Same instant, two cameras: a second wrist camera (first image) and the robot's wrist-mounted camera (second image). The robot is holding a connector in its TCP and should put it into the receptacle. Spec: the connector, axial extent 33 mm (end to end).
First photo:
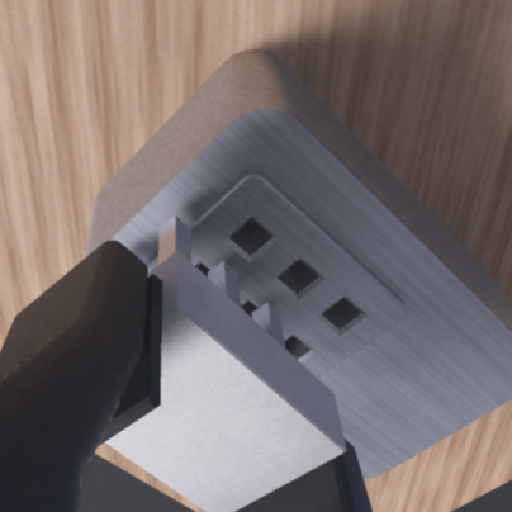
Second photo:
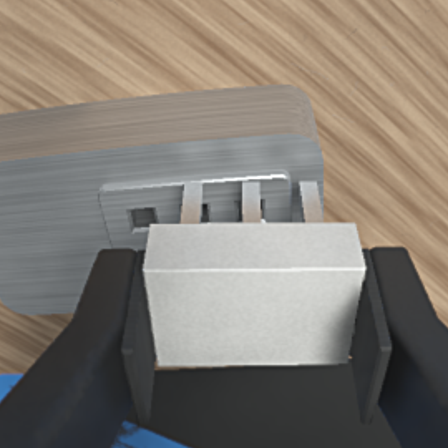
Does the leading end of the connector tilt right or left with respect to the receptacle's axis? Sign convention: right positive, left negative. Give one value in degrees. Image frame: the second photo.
0.0

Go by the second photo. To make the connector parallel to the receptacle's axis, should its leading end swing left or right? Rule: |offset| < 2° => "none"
none

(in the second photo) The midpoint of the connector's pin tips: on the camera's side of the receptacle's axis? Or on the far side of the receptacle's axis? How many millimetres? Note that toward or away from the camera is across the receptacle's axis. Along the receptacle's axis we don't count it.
Camera's side, 8.6 mm

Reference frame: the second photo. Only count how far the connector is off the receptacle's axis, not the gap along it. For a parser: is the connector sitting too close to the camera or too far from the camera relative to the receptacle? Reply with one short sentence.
It is too close to the camera.

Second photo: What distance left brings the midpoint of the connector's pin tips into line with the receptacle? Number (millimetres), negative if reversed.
+11.1

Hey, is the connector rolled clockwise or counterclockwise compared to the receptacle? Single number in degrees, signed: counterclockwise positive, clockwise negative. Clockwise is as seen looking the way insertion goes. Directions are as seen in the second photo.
-4.4

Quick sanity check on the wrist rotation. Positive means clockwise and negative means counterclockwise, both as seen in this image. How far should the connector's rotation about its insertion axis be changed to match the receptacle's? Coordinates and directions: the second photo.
-4.4°
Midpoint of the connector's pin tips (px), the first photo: x=196, y=291
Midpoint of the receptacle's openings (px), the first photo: x=273, y=299
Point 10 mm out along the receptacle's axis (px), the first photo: x=278, y=335
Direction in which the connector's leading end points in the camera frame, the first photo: [0.00, -0.67, 0.74]
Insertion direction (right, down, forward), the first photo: [0.00, -0.67, 0.74]
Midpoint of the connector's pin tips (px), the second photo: x=250, y=211
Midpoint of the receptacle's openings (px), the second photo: x=199, y=237
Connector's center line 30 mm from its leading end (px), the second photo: x=253, y=311
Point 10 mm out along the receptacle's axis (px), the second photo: x=197, y=266
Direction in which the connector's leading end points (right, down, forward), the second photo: [0.00, -0.67, 0.74]
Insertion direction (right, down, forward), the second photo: [0.00, -0.67, 0.74]
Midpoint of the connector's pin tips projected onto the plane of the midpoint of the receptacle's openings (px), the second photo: x=250, y=207
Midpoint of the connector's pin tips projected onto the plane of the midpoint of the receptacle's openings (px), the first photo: x=196, y=287
